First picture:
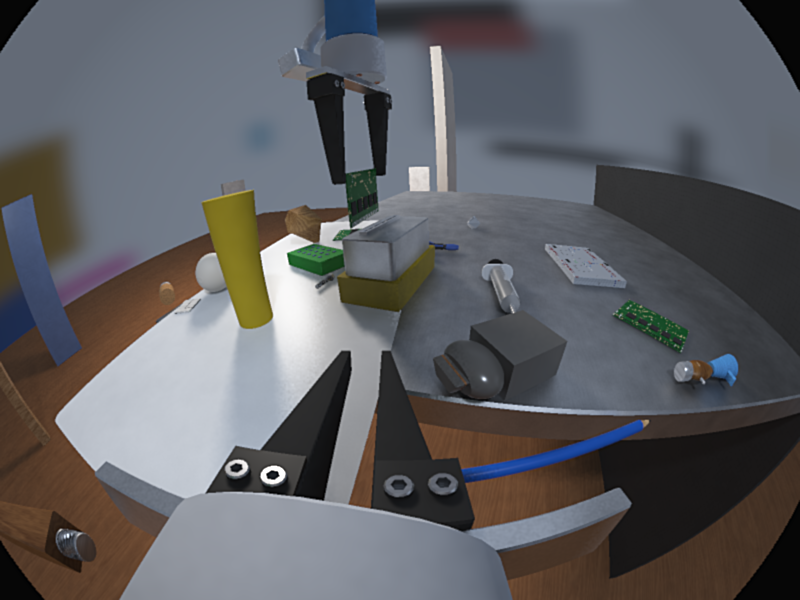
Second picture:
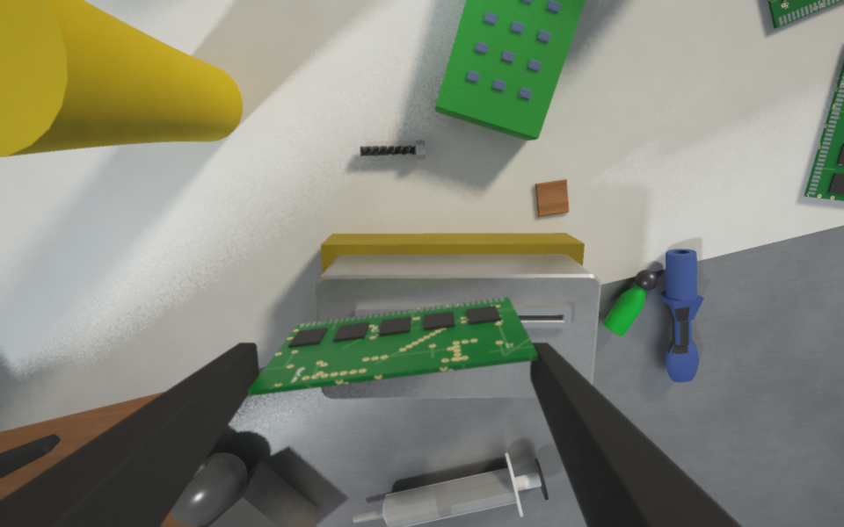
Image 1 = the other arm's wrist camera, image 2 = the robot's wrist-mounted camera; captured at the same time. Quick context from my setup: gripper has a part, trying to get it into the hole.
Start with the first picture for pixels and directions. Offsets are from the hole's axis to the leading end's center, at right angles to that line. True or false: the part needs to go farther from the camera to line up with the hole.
True
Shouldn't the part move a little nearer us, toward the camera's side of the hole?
No
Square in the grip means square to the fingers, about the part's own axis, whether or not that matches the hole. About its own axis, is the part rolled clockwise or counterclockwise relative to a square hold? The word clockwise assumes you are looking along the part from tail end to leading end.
Counterclockwise
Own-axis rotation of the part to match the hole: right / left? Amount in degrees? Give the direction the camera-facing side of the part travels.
8° left
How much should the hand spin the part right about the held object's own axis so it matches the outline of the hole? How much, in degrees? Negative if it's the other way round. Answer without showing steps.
-8
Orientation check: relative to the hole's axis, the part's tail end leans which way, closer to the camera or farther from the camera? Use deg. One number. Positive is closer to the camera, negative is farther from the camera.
1
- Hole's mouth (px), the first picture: (381, 222)
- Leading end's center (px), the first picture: (366, 218)
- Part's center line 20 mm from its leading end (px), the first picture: (364, 198)
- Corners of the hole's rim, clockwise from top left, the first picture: (364, 230), (394, 215), (396, 215), (366, 231)
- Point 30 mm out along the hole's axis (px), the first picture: (380, 193)
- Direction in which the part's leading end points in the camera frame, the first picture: [0.06, 0.88, 0.46]
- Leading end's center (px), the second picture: (402, 312)
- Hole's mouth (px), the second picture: (463, 318)
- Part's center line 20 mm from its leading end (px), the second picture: (399, 334)
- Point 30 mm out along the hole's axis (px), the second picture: (472, 353)
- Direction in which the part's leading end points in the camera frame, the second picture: [0.00, -0.22, 0.98]
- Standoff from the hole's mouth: 8.3 mm
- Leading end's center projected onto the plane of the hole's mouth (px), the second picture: (403, 304)
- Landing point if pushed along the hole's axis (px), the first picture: (366, 227)
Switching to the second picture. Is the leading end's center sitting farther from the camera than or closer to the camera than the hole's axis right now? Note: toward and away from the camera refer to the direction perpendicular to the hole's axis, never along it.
Closer
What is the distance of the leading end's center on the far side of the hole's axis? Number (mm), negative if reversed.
-7.2
